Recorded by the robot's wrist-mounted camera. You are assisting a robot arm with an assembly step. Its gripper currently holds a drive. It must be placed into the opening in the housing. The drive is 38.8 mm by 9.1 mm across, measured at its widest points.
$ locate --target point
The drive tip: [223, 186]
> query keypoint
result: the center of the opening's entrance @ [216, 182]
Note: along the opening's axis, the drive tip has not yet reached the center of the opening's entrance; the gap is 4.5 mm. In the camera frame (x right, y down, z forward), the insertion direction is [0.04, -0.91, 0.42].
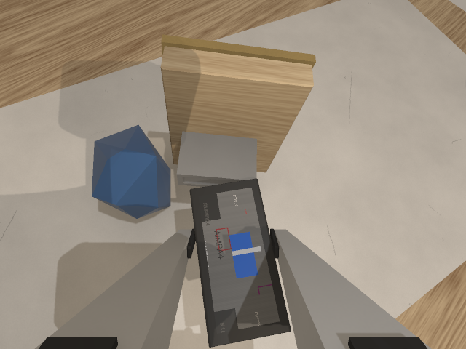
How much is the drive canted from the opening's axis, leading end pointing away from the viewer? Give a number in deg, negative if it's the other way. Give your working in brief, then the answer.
If it were straight, the drive would be seen about 68° from end-on
It's seen about 70° from end-on
Its back end leans 70 - 68 = 2° away from the viewer, so its leading end points toward the viewer
So: -2
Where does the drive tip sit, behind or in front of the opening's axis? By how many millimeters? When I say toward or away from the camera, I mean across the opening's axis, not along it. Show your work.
Leading end at [223, 186], opening at [216, 182]
Gap along the axis ≈ 4.5 mm
Pushed straight in, it lands at [224, 179]
Its miss has a component of 4.4 px toward the viewer
Scale that way ≈ 0.67 px/mm
Offset = 4.4 / 0.67 = 6.6 mm
So: 6.6 mm in front
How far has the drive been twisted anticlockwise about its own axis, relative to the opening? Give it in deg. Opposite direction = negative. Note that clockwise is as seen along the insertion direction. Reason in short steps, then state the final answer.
Across its leading end, its midline runs from [190, 191] to [257, 180]
Matched to the opening, that would run from [190, 190] to [256, 182]
So it's rolled about 7° anticlockwise
So: 7
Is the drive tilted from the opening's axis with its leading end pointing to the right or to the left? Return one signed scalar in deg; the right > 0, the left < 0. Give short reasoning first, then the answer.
Leading end at [223, 186]
50 mm back along its center line: [239, 277]
If it were straight, that would be at [218, 278]
The difference has a component of 20.9 px to the right
At about 1.98 px/mm, that's 20.9 / 1.98 = 10.6 mm
Its back end leans asin(10.6 / 50) = 12° that way, so its leading end points to the left
So: -12
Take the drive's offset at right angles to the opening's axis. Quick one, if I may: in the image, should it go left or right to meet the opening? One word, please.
left
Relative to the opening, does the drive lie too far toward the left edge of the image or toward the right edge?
It lies too far toward the right edge.
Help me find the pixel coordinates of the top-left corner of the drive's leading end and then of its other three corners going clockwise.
[189, 189], [257, 177], [256, 183], [191, 194]
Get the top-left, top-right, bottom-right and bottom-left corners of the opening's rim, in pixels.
[182, 176], [250, 182], [247, 188], [183, 183]
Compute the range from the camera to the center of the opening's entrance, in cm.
17.7 cm
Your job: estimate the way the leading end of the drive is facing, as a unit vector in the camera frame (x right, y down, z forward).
[-0.17, -0.91, 0.38]
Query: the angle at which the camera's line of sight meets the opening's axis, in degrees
67
